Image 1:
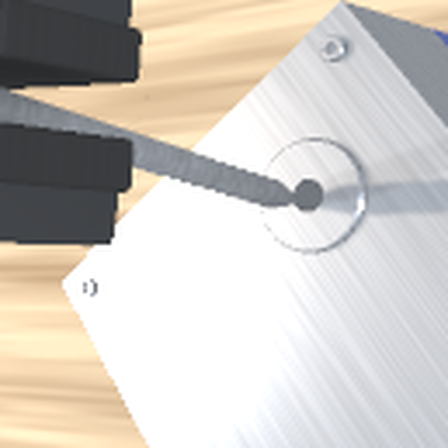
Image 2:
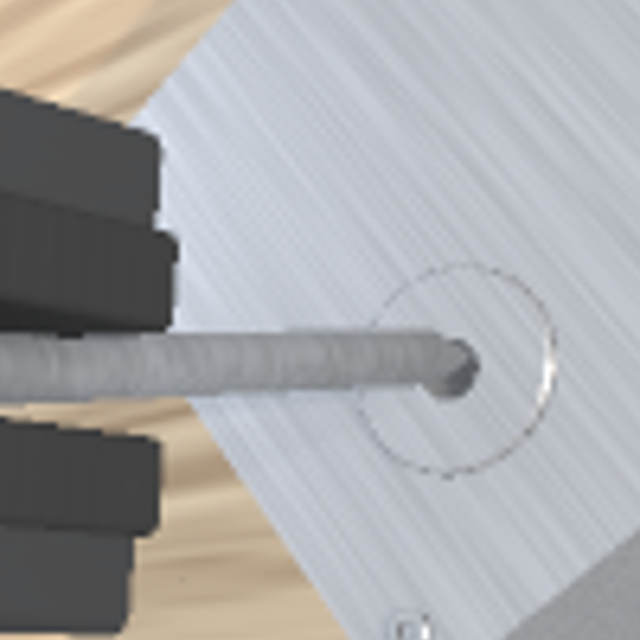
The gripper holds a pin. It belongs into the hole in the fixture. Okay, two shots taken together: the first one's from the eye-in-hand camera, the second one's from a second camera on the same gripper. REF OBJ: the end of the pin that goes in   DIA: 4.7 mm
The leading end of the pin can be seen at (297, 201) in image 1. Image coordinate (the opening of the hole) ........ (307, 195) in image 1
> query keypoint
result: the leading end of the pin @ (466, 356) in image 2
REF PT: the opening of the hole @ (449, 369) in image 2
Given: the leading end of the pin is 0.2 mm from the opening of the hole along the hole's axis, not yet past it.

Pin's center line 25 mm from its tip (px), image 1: (204, 172)
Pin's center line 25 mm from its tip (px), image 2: (310, 360)
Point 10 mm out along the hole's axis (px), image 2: (391, 356)
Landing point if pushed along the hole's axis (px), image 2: (467, 356)
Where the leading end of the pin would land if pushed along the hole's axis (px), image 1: (298, 201)
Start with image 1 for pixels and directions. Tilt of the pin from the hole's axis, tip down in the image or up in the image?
Down
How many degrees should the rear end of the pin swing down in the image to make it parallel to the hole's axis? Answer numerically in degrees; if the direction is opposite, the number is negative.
7
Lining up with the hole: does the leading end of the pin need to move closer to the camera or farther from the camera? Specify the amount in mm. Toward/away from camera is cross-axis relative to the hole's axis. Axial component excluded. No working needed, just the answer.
2 mm closer
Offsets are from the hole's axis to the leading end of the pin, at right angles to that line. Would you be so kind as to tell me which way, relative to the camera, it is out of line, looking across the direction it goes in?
Away from the camera
